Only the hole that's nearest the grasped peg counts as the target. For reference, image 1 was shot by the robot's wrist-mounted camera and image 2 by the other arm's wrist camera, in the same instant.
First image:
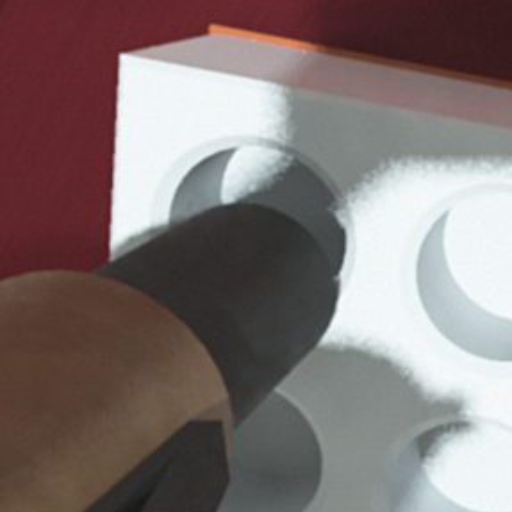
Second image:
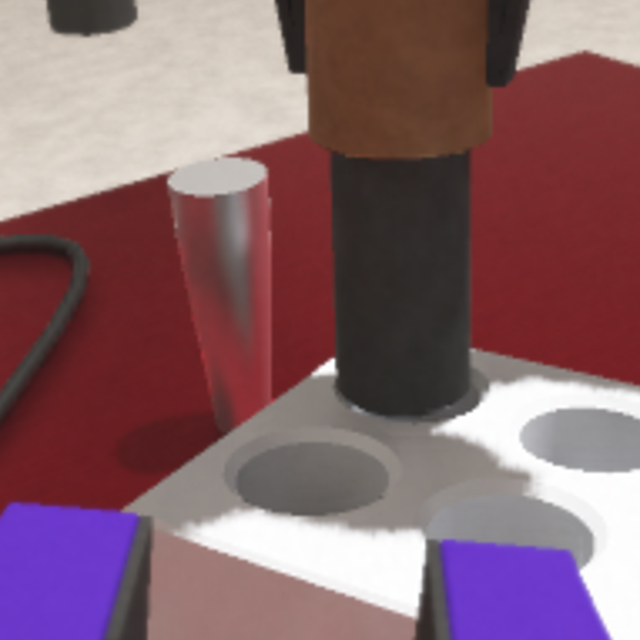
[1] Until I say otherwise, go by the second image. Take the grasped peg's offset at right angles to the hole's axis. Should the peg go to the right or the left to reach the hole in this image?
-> The right
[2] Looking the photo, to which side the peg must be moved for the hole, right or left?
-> Right
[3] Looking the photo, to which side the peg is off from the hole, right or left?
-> Left
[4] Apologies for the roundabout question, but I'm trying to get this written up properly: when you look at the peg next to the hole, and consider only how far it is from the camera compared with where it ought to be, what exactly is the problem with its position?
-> It's too close to the camera
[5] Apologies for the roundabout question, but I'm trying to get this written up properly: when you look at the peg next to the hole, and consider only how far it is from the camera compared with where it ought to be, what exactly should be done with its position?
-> Move it farther from the camera
